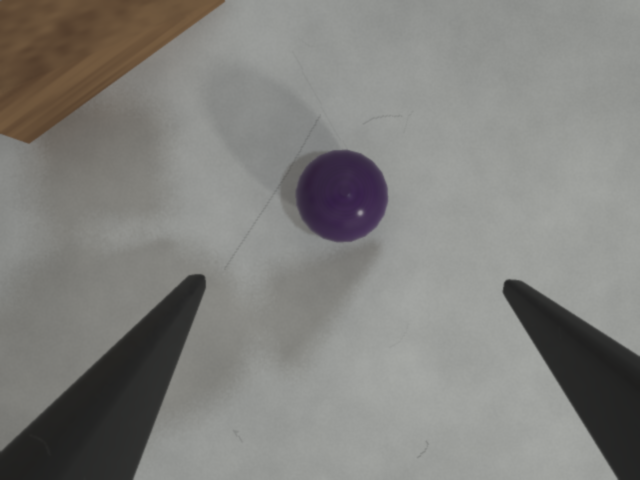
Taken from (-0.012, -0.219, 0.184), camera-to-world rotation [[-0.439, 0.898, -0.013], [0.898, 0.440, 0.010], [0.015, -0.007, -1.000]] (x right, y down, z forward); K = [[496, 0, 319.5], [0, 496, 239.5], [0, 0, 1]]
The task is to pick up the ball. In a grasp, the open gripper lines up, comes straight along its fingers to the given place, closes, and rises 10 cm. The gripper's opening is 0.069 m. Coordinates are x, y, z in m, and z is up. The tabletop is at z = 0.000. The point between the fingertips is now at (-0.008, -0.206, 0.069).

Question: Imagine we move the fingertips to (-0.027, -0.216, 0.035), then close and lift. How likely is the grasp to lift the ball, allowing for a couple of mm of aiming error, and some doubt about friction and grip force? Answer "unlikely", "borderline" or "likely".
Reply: unlikely
